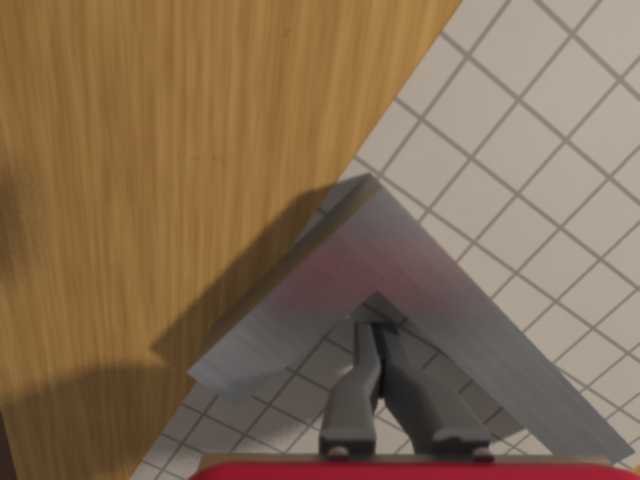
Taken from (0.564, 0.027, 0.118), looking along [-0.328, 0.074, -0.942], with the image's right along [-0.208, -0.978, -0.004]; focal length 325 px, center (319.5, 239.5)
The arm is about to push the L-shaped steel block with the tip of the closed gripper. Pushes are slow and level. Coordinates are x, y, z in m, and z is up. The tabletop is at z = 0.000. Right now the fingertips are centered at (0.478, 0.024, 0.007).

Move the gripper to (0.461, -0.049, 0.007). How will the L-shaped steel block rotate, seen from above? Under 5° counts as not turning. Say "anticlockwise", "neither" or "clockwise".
anticlockwise
